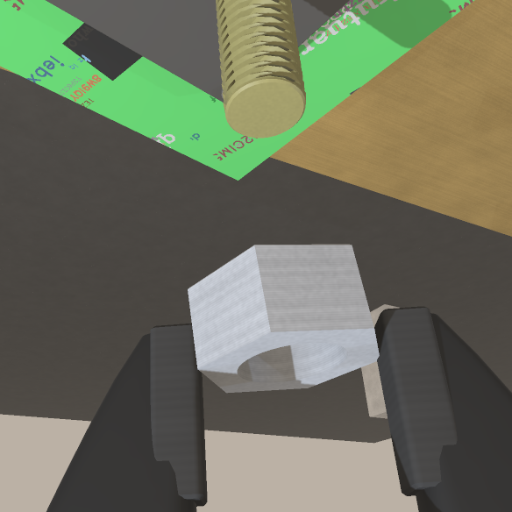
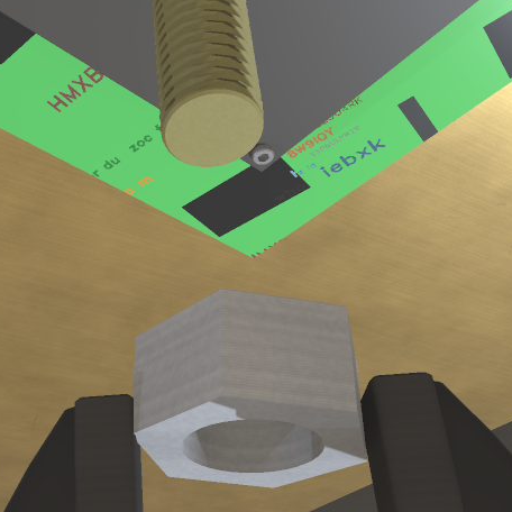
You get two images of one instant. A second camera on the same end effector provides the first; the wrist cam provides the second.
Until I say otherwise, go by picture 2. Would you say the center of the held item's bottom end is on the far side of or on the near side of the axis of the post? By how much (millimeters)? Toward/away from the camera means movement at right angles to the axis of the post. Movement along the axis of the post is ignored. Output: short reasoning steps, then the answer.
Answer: Picture 2: leading end at (248,349), post at (212,132)
Picture 1: leading end at (276,285), post at (265,111)
Let g be the gap along the axis, d the offset away from picture 2's camera, and s the offset to the right in picture 2
s ≈ 1.5 mm
In picture 2 it looks 27.0 mm out along the axis: 0.69 g + 0.72 d - 0.01 s = 27.0
In picture 1 it looks 26.8 mm out along the axis: 0.73 g - 0.68 d = 26.8
Solving: g = 37.9 mm, d = 1.2 mm
Answer: 1.2 mm to the far side

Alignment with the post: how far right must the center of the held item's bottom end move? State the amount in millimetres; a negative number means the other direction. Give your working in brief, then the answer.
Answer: Leading end at (248,349), post at (212,132)
Gap along the axis ≈ 37.7 mm
Pushed straight on, it lands at (223,136)
Its miss has a component of 9.7 px right
Scale that way ≈ 6.67 px/mm
Offset = 9.7 / 6.67 = 1.5 mm
Answer: -1.5

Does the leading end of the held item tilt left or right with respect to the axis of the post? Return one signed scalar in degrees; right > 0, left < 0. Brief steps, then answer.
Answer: Leading end at (248,349)
10 mm back along its center line: (250,420)
If it were straight, that would be at (257,420)
The difference has a component of 6.5 px left
At about 8.28 px/mm, that's 6.5 / 8.28 = 0.8 mm
Its rear end leans asin(0.8 / 10) = 5° that way, so its leading end points right
Answer: 5

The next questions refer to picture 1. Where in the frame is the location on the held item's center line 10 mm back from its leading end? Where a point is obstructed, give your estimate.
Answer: (287,342)

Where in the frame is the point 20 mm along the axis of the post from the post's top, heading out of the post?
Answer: (275,198)

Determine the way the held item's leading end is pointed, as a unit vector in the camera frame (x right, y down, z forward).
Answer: [-0.12, -0.90, 0.42]

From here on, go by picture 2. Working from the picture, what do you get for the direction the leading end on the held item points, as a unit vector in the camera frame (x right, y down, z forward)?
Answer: [0.05, -0.89, 0.45]

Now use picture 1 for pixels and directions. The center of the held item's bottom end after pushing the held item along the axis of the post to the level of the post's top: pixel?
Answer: (257,108)
